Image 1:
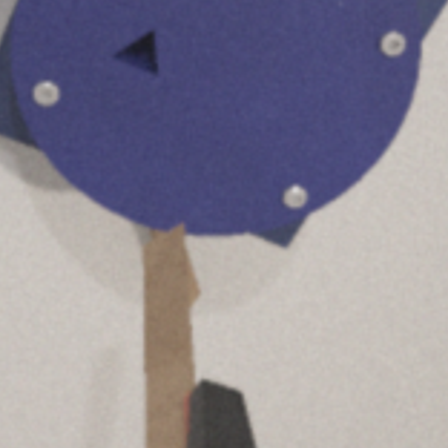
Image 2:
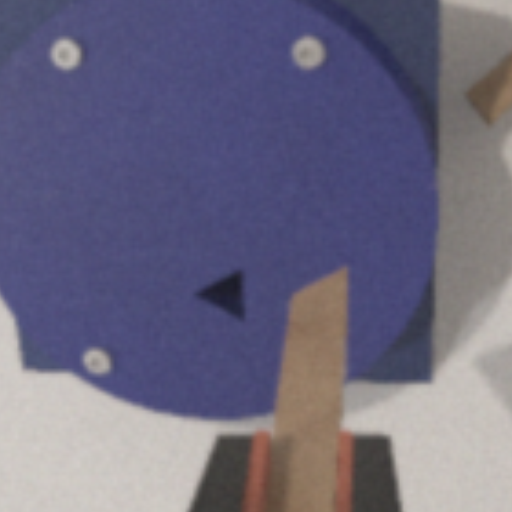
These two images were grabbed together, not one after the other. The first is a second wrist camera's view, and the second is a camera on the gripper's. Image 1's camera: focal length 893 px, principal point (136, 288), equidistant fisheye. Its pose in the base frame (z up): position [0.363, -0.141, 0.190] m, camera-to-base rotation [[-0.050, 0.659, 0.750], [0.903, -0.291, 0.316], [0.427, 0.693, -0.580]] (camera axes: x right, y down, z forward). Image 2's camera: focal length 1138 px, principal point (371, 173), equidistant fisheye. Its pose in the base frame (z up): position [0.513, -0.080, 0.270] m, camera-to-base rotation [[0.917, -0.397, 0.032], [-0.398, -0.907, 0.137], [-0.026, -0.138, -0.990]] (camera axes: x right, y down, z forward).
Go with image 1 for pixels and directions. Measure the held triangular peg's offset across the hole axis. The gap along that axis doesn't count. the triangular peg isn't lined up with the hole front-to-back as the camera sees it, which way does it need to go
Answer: forward, toward the camera
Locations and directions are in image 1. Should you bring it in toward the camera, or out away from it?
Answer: In toward the camera
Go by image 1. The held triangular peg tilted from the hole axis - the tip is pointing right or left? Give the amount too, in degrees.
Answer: 1° left
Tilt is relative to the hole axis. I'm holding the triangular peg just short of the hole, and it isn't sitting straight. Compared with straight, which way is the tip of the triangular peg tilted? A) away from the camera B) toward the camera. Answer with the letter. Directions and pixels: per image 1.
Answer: B
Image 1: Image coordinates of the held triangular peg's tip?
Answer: (171, 243)
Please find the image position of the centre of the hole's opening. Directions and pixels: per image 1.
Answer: (140, 54)
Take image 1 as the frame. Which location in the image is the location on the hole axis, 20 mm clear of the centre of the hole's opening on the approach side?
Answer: (140, 88)
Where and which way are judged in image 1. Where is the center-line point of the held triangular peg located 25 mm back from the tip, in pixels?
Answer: (175, 318)
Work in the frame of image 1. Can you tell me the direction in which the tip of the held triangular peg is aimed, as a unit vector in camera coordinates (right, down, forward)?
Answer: [0.00, -0.64, 0.77]
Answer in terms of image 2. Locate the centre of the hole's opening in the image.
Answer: (226, 294)
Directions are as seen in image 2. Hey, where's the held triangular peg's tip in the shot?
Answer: (328, 295)
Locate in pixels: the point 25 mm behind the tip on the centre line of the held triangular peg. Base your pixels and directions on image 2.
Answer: (323, 364)
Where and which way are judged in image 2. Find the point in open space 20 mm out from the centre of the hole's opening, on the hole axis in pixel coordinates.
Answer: (211, 340)
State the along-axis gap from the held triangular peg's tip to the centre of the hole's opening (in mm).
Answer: 36.4
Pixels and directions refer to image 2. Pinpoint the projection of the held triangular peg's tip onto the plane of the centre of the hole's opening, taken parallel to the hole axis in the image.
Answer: (339, 214)
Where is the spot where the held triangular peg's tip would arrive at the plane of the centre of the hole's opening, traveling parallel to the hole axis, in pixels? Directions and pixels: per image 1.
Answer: (168, 163)
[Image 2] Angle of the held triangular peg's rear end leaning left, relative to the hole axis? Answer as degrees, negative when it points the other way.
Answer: -1
